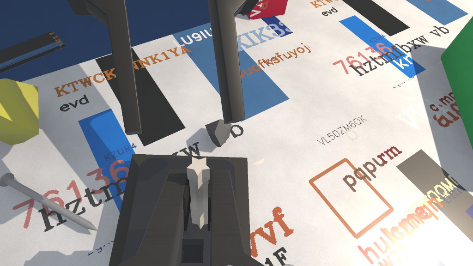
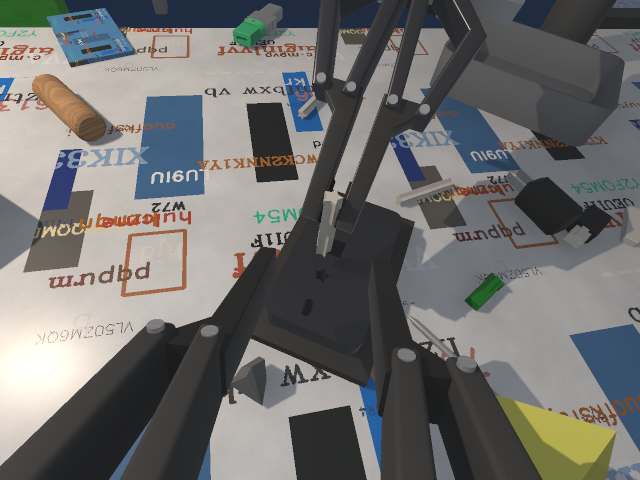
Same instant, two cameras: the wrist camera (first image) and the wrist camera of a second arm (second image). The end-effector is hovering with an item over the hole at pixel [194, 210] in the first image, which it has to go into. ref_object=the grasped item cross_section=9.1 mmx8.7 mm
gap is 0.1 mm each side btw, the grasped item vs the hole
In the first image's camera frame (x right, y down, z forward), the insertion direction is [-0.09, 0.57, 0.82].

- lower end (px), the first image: [201, 220]
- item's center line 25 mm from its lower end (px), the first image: [199, 197]
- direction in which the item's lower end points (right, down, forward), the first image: [-0.07, 0.64, 0.76]
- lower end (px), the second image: [322, 250]
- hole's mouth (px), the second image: [321, 275]
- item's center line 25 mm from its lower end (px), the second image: [327, 227]
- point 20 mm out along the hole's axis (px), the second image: [325, 257]
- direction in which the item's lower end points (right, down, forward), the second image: [-0.07, 0.48, 0.87]
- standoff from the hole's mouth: 10.9 mm
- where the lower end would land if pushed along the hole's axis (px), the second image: [320, 260]
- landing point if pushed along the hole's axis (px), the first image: [201, 227]
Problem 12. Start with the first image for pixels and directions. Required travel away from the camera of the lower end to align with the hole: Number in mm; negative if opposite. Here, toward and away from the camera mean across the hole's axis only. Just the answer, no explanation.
10.3
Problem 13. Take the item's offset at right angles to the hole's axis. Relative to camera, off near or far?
Near
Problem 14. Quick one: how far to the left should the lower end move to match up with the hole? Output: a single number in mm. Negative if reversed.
3.2
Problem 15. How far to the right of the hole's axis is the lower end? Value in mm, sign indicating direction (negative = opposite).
3.2
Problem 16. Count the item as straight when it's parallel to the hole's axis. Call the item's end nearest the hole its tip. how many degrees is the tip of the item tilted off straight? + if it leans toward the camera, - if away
+5°
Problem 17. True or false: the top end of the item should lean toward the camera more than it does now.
True
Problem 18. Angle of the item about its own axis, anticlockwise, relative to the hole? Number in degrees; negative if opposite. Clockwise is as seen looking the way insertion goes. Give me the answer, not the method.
-1
